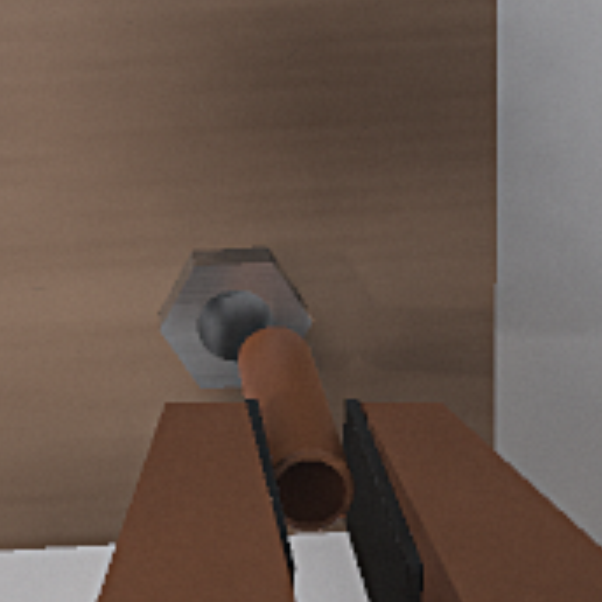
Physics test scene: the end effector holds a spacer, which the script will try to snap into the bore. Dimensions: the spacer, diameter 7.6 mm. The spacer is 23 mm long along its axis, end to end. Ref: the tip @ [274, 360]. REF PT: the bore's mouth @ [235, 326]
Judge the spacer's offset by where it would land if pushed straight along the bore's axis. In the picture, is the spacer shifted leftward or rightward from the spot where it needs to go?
It's shifted rightward.
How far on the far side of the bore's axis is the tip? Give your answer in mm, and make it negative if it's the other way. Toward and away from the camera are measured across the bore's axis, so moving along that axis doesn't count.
4
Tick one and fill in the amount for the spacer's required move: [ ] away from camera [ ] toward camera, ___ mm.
Toward camera, 4 mm
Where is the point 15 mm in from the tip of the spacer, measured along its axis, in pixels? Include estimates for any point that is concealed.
[296, 441]
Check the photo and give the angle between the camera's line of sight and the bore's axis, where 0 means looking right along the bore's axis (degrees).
27
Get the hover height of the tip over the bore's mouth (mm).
2
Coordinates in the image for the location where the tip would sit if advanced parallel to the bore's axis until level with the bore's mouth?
[271, 349]
